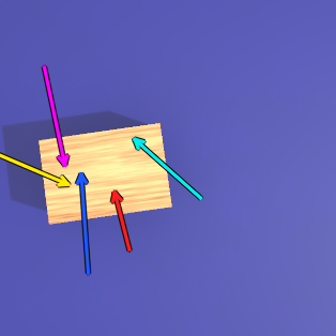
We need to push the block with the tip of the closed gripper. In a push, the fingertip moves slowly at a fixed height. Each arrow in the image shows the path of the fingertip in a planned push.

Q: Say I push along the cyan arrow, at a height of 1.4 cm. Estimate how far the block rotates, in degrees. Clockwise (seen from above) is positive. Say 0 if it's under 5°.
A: -22
